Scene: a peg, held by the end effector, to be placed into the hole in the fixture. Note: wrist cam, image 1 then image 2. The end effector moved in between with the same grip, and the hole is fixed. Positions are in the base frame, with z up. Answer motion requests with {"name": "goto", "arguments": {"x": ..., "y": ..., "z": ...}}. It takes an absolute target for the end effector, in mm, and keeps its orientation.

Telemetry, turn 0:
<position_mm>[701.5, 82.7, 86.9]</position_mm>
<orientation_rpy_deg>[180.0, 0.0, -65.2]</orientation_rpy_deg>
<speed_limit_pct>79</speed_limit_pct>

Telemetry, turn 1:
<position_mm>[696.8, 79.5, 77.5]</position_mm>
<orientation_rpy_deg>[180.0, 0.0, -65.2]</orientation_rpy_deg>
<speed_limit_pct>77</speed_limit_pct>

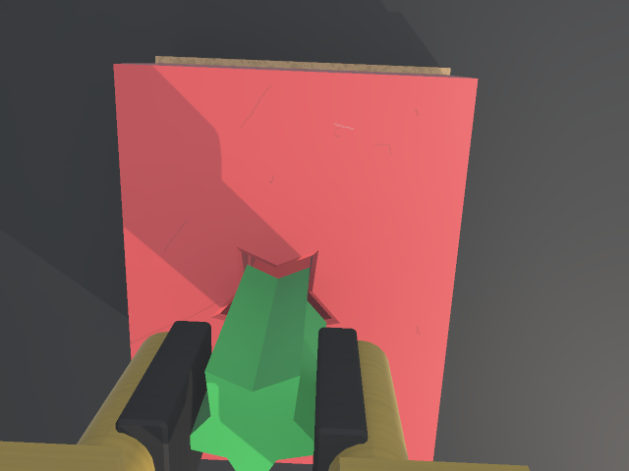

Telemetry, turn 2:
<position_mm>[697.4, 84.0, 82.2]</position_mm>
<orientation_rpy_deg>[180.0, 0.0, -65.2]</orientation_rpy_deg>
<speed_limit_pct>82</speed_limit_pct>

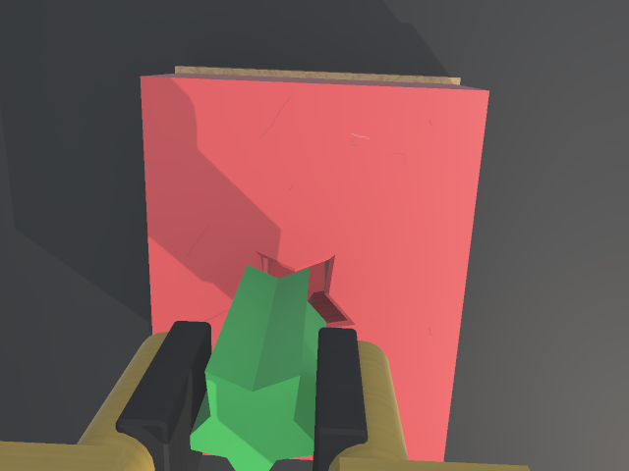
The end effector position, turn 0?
[701.5, 82.7, 86.9]
